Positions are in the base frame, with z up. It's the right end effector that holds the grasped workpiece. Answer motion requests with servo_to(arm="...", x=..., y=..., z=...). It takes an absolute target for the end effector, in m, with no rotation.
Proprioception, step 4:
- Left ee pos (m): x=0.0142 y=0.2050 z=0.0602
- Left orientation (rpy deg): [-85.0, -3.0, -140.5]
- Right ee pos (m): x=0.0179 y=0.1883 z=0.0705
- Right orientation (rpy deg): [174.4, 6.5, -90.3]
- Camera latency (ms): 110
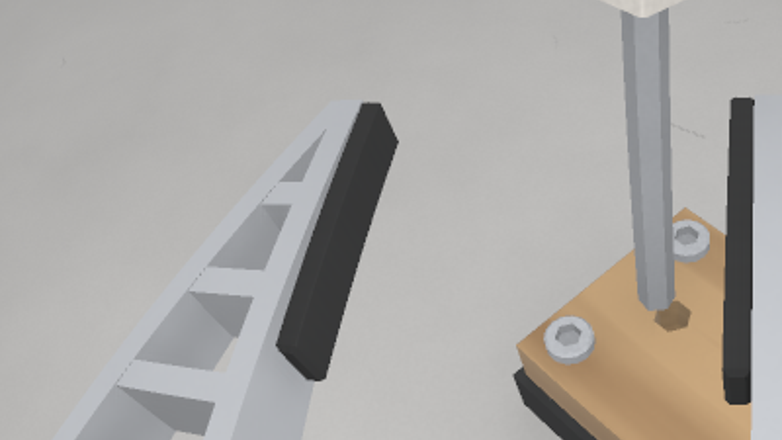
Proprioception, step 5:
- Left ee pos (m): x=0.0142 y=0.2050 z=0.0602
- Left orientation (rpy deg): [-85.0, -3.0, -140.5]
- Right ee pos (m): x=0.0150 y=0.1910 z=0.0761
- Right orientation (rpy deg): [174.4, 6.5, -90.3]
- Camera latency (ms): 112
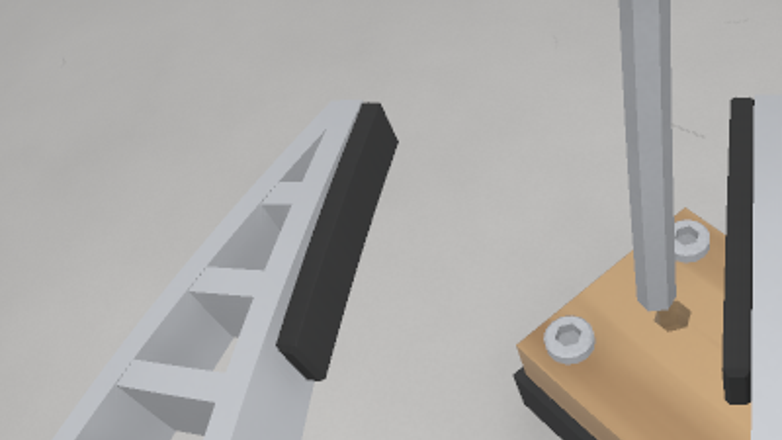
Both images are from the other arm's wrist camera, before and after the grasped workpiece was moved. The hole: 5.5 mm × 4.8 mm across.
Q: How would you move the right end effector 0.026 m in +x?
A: servo_to(arm="right", x=0.0410, y=0.1910, z=0.0761)
